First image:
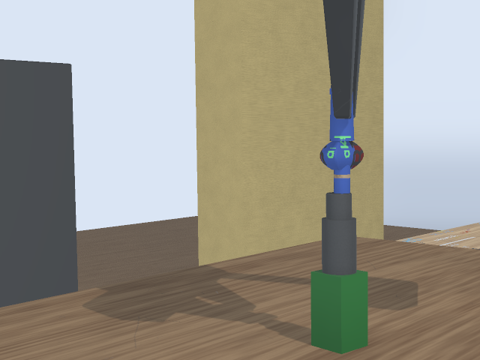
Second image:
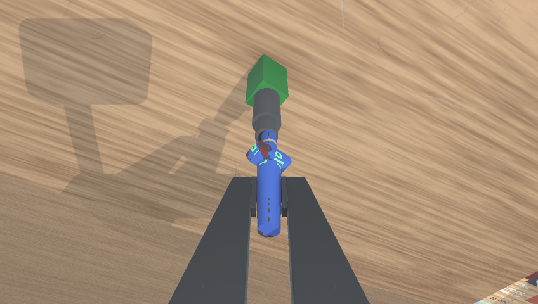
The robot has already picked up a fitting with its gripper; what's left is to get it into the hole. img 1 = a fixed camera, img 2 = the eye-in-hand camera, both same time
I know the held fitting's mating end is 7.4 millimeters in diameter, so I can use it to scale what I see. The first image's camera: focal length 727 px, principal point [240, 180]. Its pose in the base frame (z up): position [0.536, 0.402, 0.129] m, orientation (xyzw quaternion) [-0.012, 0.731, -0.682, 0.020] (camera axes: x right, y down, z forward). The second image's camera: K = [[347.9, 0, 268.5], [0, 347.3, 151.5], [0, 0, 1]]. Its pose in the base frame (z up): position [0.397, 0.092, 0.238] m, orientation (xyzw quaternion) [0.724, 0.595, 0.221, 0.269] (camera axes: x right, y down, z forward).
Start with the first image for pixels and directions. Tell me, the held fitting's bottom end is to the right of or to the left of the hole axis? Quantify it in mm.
1.4 mm right
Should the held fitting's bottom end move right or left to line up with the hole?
left
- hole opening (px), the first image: [338, 193]
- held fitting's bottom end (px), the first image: [342, 193]
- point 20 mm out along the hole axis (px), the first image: [338, 149]
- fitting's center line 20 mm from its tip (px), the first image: [341, 149]
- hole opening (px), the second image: [266, 137]
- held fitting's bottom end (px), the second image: [268, 135]
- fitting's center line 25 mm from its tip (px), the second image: [268, 169]
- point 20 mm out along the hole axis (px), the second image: [266, 164]
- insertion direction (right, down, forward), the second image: [0.00, -0.65, 0.76]
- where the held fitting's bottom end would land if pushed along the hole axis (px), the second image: [268, 135]
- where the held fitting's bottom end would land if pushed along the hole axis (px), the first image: [342, 193]
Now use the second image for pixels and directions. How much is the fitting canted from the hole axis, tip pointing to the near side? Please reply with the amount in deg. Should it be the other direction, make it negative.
0
